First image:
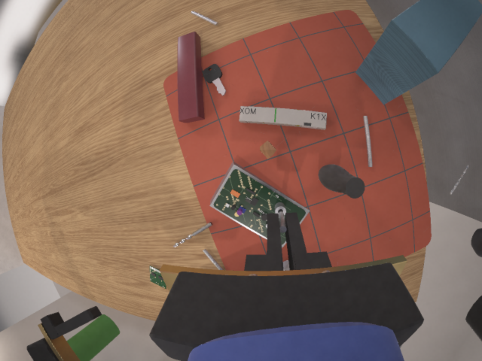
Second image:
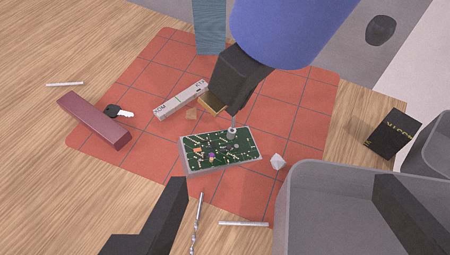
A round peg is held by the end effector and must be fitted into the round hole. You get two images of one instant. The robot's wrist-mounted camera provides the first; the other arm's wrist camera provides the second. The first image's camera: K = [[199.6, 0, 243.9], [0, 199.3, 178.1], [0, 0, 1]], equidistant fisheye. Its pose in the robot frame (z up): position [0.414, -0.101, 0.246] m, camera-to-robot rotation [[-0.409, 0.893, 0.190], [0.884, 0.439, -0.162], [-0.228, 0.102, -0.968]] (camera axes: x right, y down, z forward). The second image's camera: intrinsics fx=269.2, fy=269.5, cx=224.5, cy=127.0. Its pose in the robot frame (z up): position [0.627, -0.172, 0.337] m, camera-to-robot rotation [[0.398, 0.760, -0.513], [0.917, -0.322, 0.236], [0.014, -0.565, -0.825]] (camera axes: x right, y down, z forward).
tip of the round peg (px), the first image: [281, 214]
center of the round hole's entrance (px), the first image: [280, 211]
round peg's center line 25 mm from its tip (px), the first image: [281, 220]
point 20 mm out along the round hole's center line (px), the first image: [282, 219]
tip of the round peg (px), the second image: [233, 126]
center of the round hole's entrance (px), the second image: [232, 130]
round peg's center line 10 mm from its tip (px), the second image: [233, 121]
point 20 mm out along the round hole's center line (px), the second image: [235, 120]
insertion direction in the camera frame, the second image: [-0.15, 0.59, 0.79]
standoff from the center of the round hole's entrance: 7 mm
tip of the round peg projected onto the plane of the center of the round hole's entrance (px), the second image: [232, 130]
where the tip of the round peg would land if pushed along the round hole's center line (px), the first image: [280, 211]
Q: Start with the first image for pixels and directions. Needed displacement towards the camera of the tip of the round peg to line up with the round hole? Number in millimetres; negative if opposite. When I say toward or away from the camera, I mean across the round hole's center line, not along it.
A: 0
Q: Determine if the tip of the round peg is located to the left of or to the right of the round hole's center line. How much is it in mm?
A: 0 mm
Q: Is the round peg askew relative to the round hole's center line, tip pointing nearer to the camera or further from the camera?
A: further
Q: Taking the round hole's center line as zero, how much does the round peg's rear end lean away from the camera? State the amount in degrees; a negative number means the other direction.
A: -9
